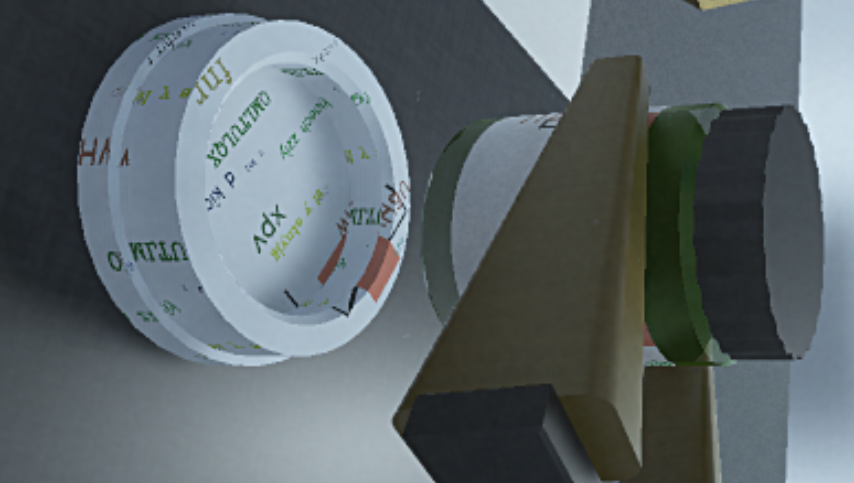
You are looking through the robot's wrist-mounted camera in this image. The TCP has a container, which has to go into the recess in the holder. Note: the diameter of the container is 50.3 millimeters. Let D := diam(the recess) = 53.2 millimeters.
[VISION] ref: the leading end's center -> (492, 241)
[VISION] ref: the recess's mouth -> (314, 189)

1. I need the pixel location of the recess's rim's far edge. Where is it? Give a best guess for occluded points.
(389, 190)

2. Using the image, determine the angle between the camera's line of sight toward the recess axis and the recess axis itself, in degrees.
53

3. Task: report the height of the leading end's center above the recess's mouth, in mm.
38.9

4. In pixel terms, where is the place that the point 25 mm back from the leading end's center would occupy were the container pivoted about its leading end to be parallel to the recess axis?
(608, 239)

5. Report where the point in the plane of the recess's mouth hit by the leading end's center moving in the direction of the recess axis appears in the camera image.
(322, 245)

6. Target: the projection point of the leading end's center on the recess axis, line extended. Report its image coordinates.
(486, 183)

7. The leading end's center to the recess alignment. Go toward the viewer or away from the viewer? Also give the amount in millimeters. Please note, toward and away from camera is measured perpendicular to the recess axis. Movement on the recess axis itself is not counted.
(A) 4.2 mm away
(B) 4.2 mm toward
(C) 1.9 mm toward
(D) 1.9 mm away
C

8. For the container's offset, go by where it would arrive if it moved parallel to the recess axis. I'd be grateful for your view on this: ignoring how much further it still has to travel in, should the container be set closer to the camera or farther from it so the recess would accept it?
closer

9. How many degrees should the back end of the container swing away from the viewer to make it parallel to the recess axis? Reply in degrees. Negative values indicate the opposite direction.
5

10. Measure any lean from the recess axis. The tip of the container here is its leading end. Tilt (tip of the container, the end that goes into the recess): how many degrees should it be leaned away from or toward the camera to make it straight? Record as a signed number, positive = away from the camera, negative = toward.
-5°

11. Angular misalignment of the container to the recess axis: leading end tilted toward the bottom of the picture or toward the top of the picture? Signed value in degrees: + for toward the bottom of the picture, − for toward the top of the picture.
1

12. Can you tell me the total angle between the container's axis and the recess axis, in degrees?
5
